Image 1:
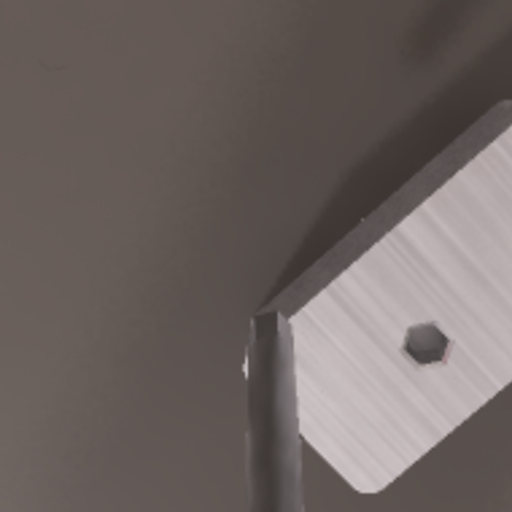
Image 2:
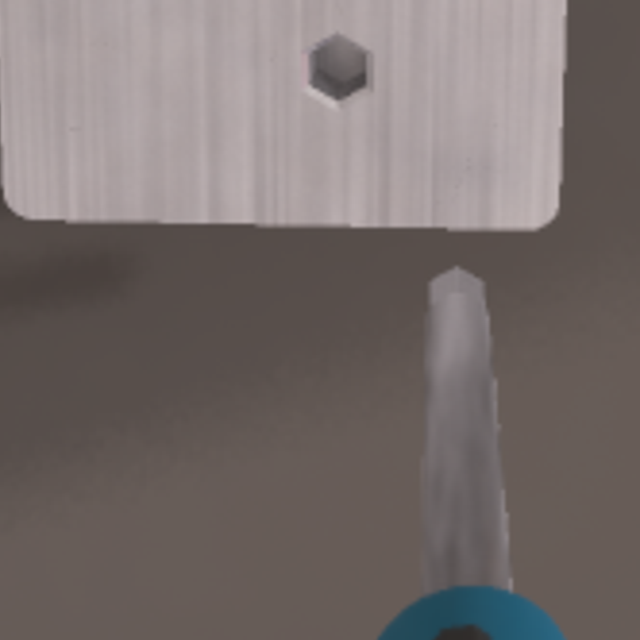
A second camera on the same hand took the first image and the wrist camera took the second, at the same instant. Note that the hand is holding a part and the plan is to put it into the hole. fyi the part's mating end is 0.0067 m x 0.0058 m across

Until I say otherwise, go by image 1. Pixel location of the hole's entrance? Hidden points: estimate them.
(427, 346)
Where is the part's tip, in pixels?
(270, 329)
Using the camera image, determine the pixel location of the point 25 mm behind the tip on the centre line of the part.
(272, 401)
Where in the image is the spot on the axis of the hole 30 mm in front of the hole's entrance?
(444, 410)
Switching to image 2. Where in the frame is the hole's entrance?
(337, 72)
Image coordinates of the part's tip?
(456, 294)
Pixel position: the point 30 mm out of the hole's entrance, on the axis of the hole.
(307, 161)
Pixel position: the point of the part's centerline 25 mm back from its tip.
(459, 372)
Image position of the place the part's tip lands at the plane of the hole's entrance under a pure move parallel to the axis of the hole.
(460, 254)
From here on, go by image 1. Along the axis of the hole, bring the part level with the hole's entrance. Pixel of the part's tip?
(273, 308)
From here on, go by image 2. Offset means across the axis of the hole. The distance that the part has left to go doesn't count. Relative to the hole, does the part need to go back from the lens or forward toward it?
Forward toward the lens, 19.0 mm.
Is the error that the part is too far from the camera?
Yes
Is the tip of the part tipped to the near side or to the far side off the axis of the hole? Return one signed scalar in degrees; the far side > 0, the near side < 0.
+6
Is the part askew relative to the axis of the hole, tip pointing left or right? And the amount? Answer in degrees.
Left, 1 degree
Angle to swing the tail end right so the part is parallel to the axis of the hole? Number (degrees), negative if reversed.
-1
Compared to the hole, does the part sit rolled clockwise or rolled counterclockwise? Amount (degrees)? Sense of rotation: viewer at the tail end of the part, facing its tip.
0 degrees
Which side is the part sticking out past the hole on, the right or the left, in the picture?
right
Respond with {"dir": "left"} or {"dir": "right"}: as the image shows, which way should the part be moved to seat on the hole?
{"dir": "left"}
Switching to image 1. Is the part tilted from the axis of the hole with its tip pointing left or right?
Left
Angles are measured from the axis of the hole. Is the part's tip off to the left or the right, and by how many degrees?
The left, 2°
